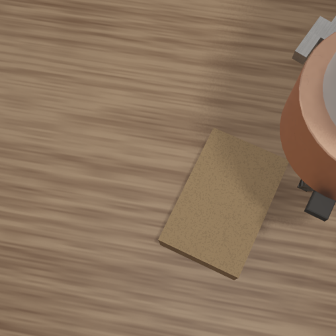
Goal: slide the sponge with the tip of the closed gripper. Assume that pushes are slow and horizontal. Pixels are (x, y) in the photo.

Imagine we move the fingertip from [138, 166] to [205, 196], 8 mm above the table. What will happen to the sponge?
It slides along with almost no turn.
